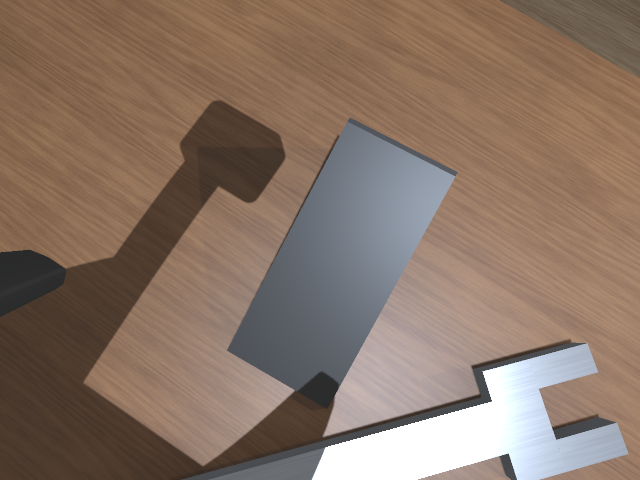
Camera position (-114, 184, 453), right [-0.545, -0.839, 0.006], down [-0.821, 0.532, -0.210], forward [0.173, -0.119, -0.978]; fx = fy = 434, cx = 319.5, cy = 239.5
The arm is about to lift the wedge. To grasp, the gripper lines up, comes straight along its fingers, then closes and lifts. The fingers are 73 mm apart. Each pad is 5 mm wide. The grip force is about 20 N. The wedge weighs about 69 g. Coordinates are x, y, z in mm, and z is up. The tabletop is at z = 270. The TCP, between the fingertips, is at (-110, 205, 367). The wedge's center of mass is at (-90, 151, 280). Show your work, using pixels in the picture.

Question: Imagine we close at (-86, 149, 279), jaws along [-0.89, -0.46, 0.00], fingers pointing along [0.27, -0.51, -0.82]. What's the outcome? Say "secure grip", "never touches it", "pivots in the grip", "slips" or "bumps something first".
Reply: Open fingertips: (276, 188) and (431, 272)
Their height above the table: 9 mm
Way in: clear.
The fingers overlap it by 13 mm from their tips.
Width at the pads: 45 mm
Once gripped, the pads press on it head-on.
Weight: about 69 g
Center of mass: (353, 237)
The pads can hold that.
Answer: secure grip
